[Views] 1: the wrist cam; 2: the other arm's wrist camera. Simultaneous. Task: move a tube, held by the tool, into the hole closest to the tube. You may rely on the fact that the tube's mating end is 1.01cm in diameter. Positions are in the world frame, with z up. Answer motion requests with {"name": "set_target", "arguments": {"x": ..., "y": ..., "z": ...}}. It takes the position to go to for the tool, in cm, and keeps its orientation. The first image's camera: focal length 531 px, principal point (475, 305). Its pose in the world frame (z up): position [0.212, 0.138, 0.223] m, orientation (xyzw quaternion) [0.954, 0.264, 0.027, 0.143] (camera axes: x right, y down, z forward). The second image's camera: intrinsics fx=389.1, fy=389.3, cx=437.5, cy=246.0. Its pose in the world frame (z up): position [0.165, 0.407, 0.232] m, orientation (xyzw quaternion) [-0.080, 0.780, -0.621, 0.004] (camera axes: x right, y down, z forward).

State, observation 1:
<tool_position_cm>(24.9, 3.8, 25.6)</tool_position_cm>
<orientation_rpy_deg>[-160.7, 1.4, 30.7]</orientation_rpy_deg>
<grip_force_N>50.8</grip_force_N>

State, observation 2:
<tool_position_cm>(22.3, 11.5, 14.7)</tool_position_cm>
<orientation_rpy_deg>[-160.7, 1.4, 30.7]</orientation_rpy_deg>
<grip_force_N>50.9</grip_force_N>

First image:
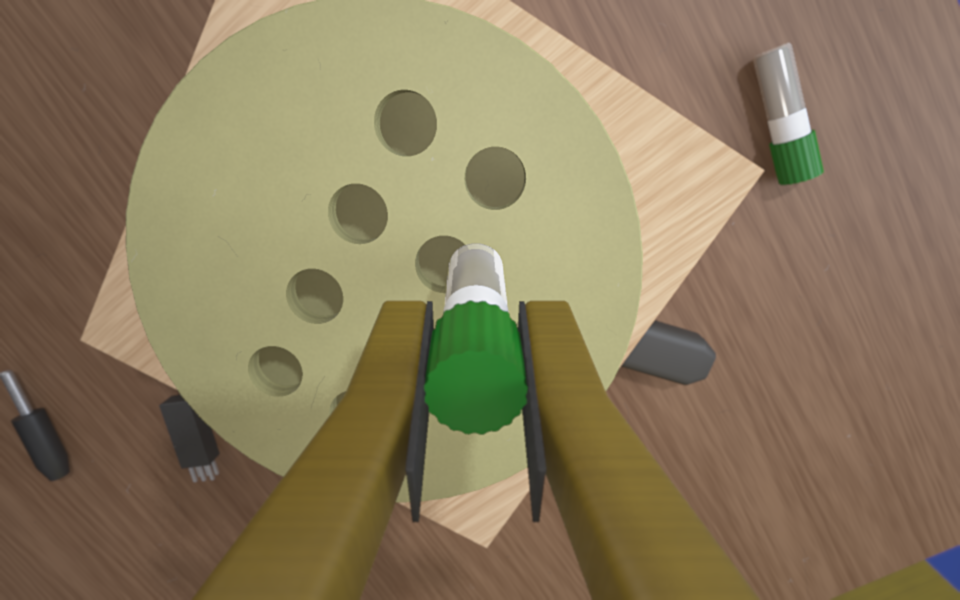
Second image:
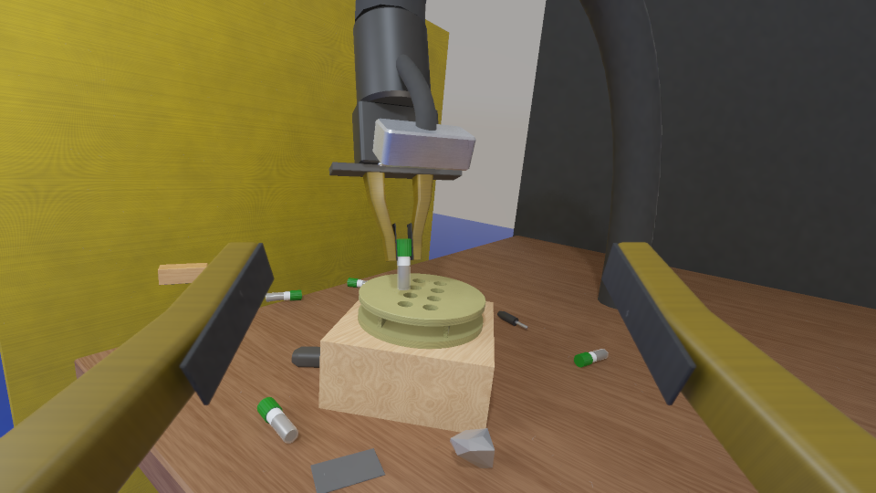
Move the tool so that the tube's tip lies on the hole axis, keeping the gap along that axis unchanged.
{"name": "set_target", "arguments": {"x": 21.8, "y": 11.1, "z": 14.7}}
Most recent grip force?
50.9 N
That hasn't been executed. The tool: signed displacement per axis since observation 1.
(-2.6, 7.7, -10.9)
